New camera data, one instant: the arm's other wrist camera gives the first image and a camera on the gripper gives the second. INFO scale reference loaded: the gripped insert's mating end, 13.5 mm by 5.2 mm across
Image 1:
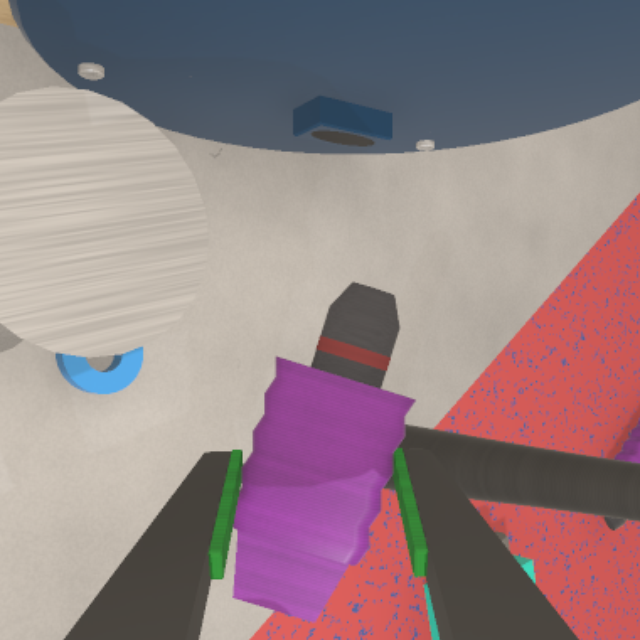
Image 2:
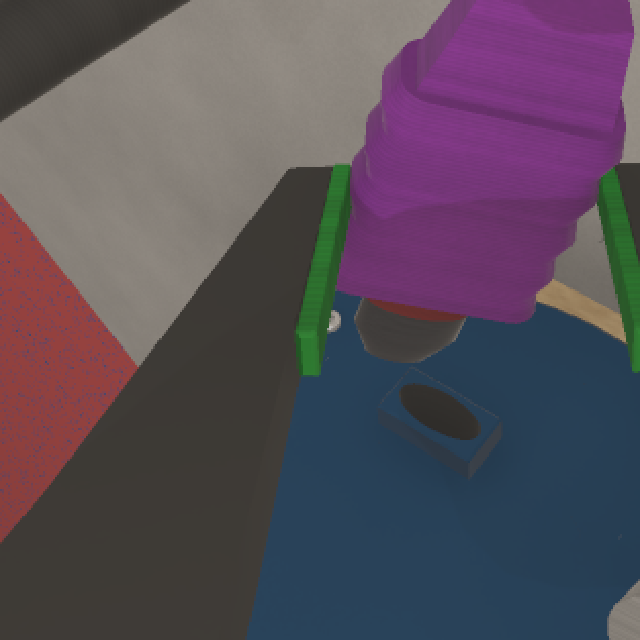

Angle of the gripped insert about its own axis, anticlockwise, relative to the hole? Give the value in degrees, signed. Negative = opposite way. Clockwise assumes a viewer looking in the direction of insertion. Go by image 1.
+35

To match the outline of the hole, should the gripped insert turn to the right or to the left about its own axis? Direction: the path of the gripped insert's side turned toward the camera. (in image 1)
Right

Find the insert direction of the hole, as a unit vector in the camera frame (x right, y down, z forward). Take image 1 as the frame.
[-0.01, -1.00, -0.06]

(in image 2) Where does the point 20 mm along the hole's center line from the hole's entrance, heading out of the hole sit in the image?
(435,333)

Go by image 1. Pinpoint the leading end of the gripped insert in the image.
(373,288)

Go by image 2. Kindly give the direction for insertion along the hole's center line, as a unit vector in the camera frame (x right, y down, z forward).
[0.01, 0.74, 0.68]

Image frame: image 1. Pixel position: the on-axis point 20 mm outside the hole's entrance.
(344,243)

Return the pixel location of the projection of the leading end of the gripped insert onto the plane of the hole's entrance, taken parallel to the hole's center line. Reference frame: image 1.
(372,121)

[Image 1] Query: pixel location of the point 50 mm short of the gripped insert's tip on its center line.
(292,548)

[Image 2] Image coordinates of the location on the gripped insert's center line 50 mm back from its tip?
(519,79)

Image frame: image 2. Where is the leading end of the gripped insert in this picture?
(394,351)

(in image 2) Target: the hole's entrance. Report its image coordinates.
(439,411)

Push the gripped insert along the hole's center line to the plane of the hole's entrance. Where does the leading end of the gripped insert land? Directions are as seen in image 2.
(405,470)

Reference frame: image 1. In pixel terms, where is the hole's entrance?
(343,138)

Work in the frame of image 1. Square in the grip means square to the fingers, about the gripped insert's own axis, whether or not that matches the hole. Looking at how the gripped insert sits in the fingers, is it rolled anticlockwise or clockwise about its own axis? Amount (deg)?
0 degrees

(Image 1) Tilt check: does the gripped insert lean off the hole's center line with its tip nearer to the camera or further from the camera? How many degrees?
Further, 1 degree

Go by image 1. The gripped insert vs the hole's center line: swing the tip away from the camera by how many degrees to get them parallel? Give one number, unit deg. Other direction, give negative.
-1

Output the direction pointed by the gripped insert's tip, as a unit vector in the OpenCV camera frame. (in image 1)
[0.30, -0.95, -0.05]

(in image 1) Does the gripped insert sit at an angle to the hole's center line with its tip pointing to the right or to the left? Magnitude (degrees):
Right, 18 degrees

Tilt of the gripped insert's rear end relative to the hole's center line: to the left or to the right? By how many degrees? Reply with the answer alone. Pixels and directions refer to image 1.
Left, 18 degrees

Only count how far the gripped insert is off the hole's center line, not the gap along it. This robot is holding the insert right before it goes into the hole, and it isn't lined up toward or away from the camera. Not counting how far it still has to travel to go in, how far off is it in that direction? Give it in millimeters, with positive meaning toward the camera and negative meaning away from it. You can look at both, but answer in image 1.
+9.6 mm

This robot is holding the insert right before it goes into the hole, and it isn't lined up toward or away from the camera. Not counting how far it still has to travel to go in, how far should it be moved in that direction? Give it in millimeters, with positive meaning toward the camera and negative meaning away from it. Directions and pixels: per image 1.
-9.6 mm
